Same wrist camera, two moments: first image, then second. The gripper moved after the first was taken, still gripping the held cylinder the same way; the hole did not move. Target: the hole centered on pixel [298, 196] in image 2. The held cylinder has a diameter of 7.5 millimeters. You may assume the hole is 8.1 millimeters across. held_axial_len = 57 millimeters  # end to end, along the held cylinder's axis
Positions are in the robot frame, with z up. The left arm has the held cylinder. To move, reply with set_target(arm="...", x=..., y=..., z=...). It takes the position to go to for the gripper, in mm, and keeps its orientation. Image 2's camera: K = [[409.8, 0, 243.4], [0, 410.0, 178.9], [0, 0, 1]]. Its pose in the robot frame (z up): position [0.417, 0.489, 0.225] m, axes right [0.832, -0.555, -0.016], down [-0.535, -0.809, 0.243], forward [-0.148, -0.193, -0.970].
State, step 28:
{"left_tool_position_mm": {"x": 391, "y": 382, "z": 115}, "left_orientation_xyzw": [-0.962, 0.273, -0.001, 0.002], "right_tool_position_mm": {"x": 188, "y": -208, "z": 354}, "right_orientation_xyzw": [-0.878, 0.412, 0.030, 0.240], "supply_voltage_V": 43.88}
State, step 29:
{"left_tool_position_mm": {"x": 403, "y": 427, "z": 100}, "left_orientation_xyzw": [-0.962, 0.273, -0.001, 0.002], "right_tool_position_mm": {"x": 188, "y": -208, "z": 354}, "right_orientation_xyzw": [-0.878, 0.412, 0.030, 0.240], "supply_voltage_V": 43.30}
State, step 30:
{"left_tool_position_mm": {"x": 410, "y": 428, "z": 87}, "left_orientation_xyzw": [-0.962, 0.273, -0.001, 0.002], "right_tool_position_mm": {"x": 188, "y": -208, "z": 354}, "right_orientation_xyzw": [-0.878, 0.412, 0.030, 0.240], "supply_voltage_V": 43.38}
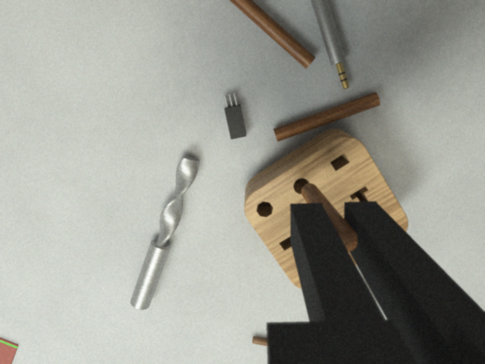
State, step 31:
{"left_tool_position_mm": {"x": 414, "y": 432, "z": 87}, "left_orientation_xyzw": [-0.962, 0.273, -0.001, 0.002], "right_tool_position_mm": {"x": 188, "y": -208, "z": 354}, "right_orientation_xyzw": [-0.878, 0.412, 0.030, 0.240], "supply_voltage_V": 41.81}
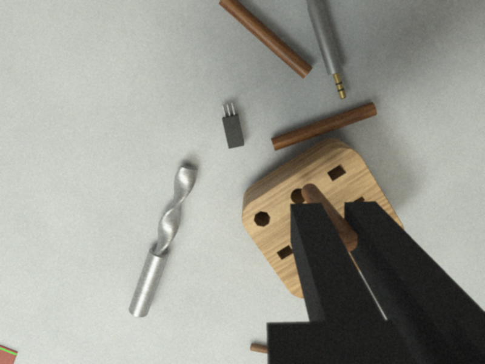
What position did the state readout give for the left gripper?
{"x": 414, "y": 432, "z": 87}
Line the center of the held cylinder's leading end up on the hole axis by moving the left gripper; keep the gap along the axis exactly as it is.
set_target(arm="left", x=408, y=427, z=87)
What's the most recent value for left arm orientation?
[-0.962, 0.273, -0.001, 0.002]
